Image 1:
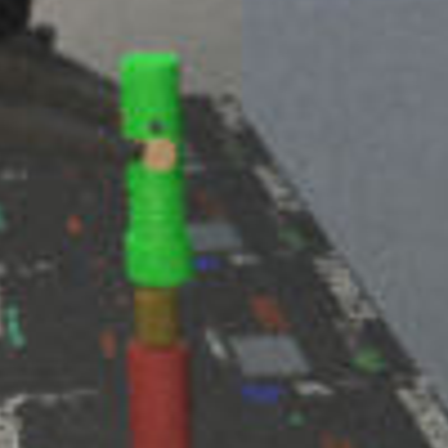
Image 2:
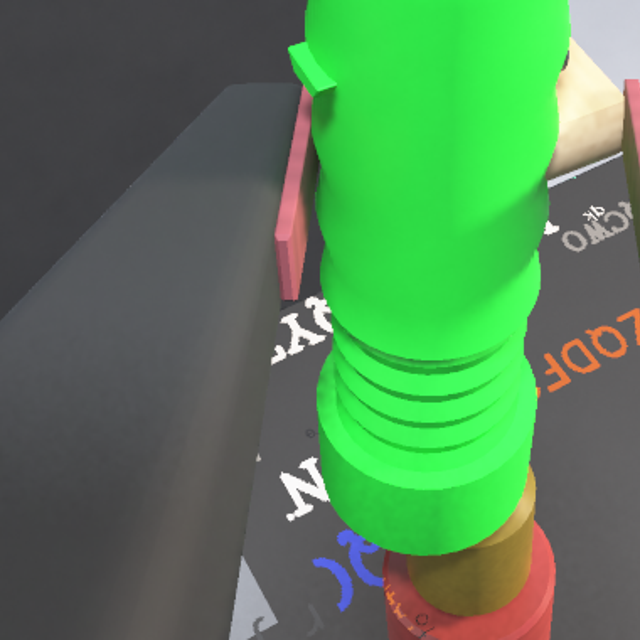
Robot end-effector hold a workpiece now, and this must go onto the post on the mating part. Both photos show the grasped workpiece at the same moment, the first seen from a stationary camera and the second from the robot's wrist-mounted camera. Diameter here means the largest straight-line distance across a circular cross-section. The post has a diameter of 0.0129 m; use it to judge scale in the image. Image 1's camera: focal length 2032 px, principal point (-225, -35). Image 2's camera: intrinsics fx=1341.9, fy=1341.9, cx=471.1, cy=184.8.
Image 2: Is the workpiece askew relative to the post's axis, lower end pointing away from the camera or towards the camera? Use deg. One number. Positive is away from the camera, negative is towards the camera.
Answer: 0

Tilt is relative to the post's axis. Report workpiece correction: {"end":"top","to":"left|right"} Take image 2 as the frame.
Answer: {"end":"top","to":"left"}
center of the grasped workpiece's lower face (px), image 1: (161, 274)
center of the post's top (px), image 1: (156, 286)
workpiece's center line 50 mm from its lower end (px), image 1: (152, 111)
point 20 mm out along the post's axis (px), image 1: (154, 220)
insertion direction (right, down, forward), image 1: [0.07, 0.98, 0.17]
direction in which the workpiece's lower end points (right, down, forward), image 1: [0.09, 0.97, 0.20]
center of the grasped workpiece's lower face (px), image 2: (424, 462)
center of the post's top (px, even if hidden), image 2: (468, 476)
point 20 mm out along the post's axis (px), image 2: (468, 350)
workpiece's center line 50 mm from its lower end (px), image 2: (437, 60)
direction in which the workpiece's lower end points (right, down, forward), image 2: [-0.04, 0.69, 0.73]
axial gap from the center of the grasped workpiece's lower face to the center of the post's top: 2 mm
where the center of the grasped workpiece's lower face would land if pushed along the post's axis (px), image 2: (425, 476)
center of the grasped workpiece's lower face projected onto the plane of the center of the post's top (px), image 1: (162, 282)

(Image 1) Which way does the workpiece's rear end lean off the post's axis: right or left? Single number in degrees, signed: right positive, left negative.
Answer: -1
